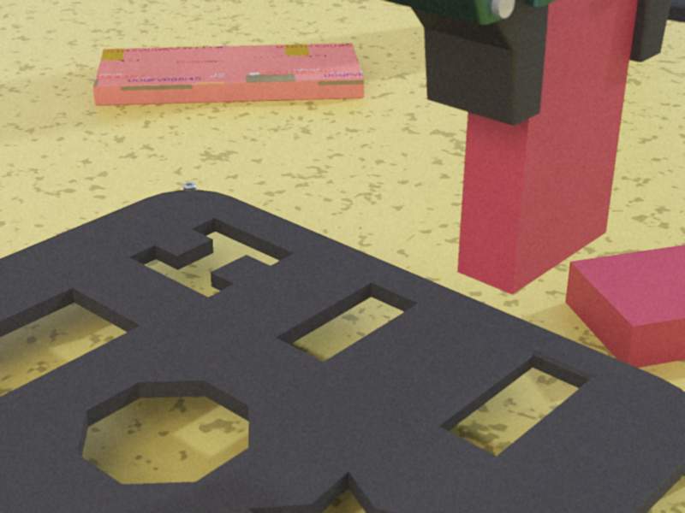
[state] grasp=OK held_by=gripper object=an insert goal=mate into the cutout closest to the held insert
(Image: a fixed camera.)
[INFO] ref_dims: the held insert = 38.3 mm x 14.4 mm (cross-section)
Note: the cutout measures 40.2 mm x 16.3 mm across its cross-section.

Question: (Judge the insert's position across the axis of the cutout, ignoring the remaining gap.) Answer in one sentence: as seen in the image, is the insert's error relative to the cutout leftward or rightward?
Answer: Its error is rightward.
